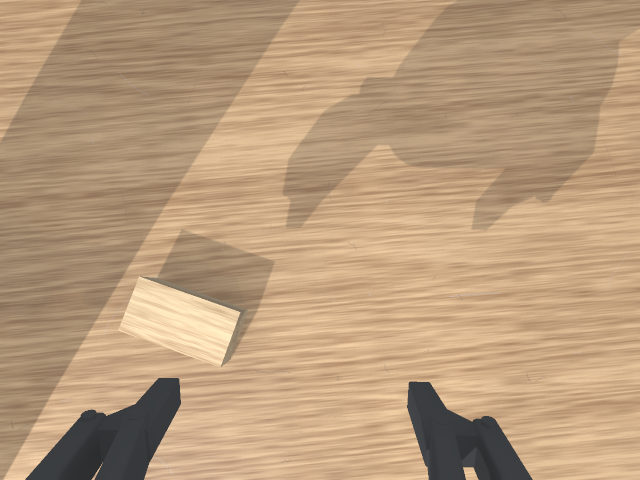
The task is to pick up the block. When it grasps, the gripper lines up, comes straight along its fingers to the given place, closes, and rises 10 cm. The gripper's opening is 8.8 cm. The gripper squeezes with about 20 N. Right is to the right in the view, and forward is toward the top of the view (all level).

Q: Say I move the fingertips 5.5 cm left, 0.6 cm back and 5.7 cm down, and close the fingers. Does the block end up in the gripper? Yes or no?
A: No

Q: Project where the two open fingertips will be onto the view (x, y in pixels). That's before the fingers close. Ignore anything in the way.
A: (109, 378) and (279, 380)

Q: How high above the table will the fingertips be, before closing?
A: 1.3 cm

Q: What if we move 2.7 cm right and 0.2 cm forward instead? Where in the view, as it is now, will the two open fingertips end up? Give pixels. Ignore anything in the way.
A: (249, 386) and (477, 390)

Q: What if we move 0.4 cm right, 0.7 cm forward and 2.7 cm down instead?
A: (209, 362) and (405, 365)
